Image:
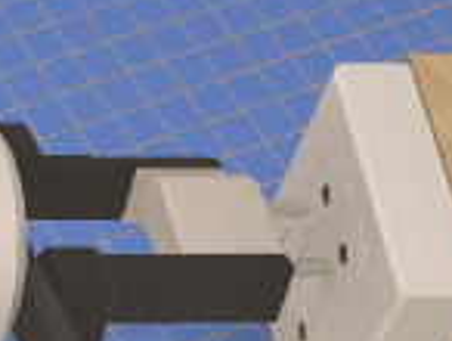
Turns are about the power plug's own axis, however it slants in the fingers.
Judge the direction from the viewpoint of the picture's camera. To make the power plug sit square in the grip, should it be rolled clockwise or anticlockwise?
anticlockwise
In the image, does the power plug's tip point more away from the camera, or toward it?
away
